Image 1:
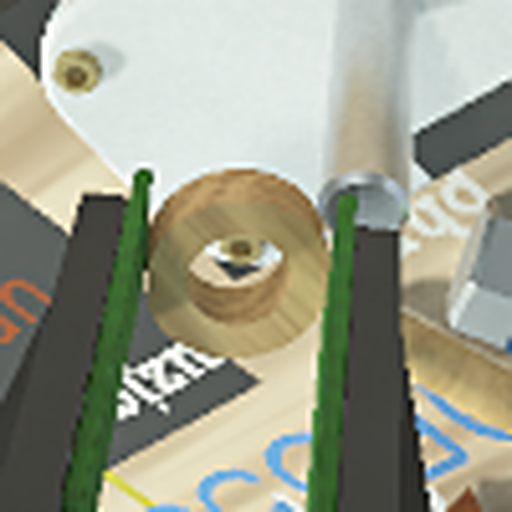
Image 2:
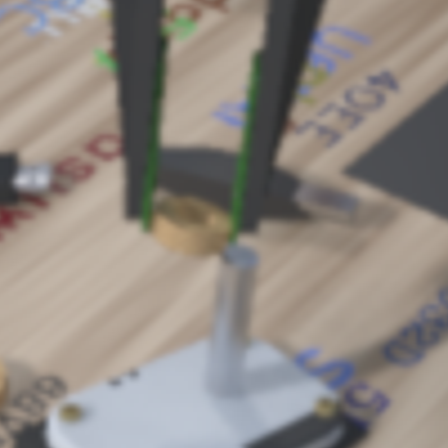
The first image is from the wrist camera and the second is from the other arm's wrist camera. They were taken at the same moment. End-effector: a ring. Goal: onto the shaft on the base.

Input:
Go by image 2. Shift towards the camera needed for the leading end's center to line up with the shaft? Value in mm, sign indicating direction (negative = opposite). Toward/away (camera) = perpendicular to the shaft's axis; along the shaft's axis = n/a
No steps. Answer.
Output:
-2.1
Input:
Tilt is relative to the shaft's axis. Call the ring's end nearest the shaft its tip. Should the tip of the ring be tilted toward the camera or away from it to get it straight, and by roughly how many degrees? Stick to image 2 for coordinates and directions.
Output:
Away from the camera, 7°
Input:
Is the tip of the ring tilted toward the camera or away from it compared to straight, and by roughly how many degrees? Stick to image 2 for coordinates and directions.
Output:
Toward the camera, 7°
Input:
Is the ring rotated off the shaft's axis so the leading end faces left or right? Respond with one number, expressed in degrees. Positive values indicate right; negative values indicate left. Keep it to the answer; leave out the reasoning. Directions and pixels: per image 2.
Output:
-8
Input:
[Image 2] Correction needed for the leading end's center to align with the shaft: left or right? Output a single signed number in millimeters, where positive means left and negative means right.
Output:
-9.5
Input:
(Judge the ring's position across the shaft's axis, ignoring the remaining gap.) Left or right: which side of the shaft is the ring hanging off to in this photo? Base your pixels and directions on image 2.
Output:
left
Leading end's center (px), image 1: (235, 245)
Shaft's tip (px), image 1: (363, 213)
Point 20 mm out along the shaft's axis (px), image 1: (350, 402)
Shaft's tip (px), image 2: (239, 252)
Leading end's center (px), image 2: (187, 238)
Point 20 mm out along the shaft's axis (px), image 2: (252, 155)
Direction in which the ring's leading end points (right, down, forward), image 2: [-0.30, 0.87, 0.40]
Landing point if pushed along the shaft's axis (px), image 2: (185, 252)
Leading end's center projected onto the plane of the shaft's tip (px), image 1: (238, 219)
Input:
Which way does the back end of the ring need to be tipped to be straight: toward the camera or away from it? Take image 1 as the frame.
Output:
The back end needs to be tipped away from the camera.
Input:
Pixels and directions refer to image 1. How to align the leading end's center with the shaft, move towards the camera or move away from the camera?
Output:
Towards
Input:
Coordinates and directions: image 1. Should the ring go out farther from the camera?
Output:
No
